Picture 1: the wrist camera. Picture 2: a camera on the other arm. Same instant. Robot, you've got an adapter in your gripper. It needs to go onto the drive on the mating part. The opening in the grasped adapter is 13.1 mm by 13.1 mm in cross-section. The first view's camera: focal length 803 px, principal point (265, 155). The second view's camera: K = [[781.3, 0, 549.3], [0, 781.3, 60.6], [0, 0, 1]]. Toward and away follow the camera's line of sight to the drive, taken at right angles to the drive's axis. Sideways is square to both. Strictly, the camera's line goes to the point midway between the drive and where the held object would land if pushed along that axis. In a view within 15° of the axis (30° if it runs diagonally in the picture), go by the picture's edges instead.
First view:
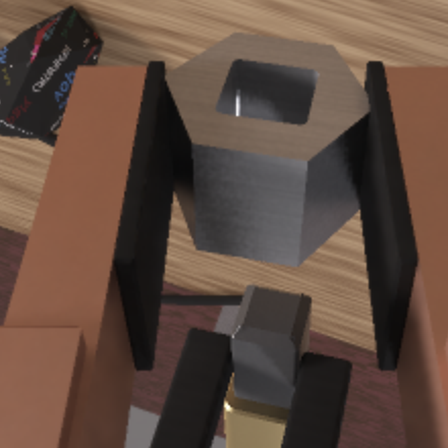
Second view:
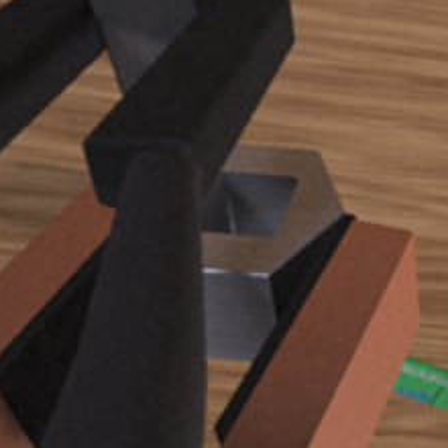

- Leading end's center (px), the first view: (263, 197)
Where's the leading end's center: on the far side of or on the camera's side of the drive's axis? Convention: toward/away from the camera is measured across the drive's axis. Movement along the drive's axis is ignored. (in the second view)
Far side
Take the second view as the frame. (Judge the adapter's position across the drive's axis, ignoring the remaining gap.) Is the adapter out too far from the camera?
Yes
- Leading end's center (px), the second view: (246, 202)
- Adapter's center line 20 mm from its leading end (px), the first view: (267, 101)
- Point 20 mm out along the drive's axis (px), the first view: (272, 238)
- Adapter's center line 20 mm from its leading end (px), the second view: (262, 284)
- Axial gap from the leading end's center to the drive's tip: 26.2 mm
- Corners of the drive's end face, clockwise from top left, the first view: (251, 282), (306, 293), (294, 340), (236, 328)
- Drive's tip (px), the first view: (272, 310)
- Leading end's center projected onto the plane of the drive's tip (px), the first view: (263, 295)
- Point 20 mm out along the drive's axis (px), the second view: (218, 186)
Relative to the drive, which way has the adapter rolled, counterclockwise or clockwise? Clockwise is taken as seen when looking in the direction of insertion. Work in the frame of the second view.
Counterclockwise
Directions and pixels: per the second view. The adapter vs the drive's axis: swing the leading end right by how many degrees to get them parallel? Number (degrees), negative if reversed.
-1
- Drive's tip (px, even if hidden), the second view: (189, 79)
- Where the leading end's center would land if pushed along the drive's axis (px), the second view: (214, 67)
